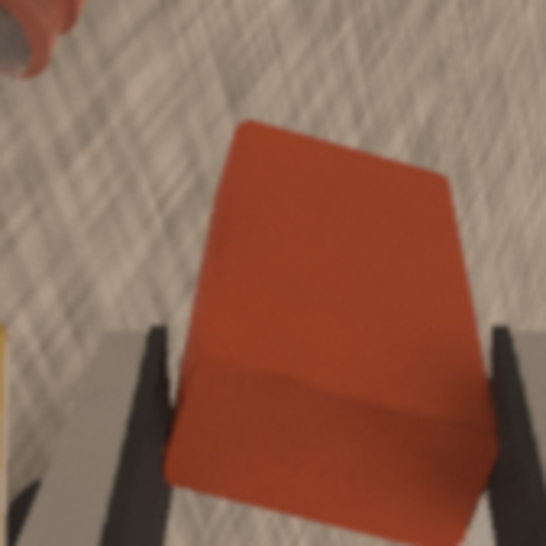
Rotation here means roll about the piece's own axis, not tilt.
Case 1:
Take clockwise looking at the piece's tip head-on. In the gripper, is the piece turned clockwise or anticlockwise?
Anticlockwise

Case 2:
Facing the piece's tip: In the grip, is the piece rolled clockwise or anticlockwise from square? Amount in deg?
Anticlockwise, 17°
